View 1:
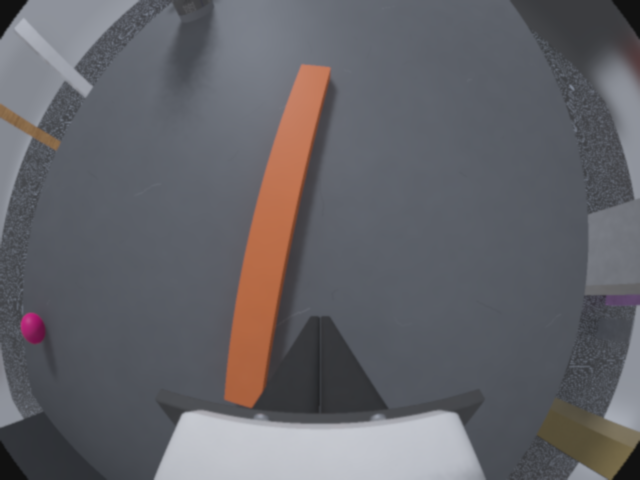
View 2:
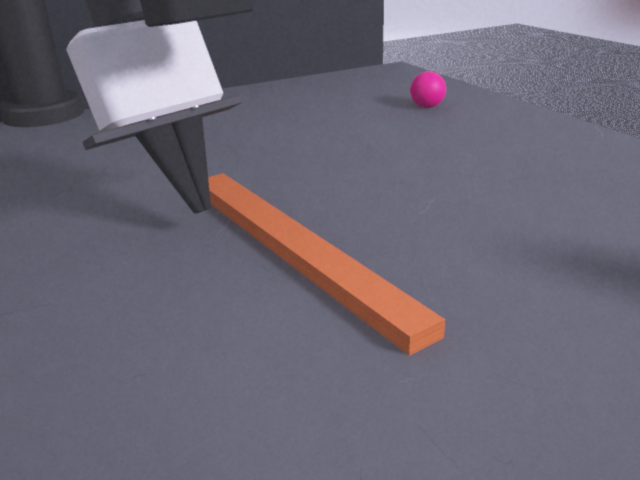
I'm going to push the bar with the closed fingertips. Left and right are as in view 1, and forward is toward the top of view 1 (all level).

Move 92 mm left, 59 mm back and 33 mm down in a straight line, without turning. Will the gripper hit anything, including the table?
Yes.
